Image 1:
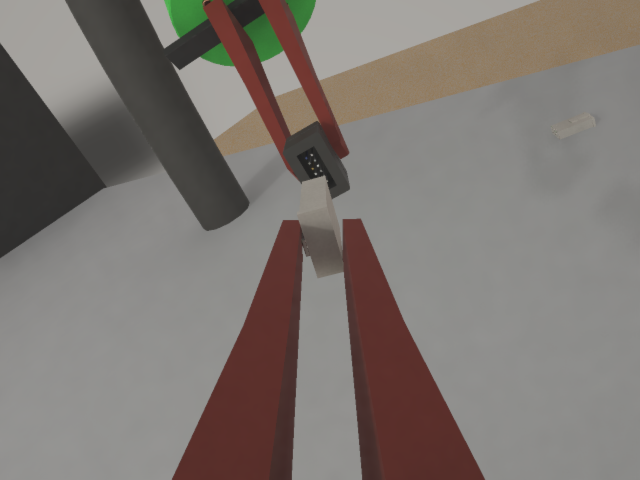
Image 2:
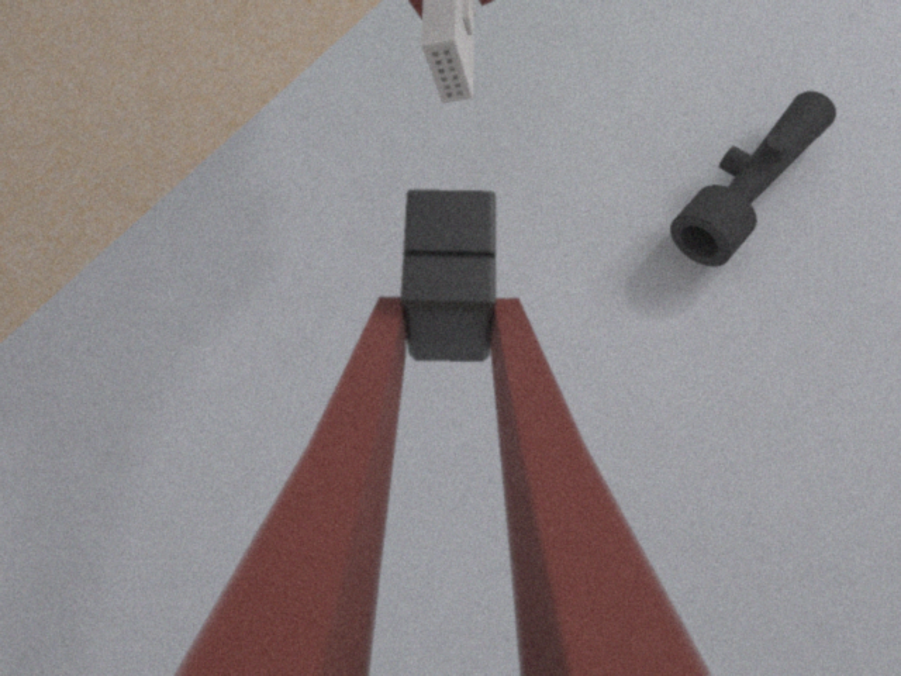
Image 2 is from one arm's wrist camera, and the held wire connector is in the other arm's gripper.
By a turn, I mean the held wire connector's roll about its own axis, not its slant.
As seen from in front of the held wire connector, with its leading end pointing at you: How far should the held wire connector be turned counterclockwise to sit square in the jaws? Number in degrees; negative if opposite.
+15
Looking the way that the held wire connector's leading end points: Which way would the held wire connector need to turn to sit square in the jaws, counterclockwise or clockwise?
Clockwise
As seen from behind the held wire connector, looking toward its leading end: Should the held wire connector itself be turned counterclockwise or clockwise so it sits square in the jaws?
Clockwise
